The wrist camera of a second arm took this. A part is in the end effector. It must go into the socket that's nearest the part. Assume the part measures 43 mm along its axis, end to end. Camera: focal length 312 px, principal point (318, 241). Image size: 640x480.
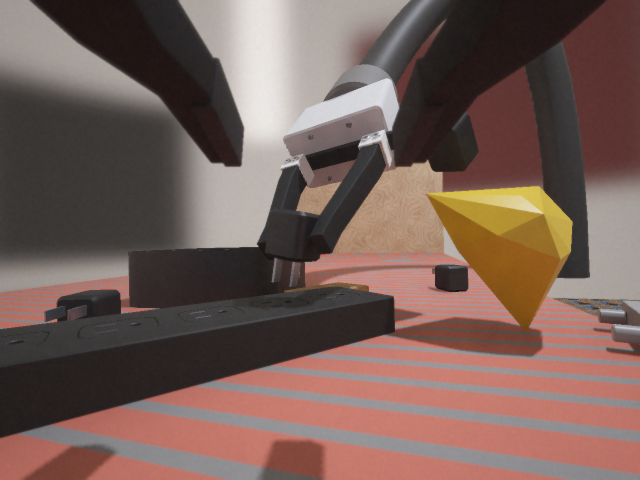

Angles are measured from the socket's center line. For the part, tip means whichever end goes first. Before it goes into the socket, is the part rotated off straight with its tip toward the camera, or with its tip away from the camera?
It's rotated with its tip away from the camera.
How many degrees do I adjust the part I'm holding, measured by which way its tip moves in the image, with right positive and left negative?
9°
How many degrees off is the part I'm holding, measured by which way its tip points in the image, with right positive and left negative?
-9°
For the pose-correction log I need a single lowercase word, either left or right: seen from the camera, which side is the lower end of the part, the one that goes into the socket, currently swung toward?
left
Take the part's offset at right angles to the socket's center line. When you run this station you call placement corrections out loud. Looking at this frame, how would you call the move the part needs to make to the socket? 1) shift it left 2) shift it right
1
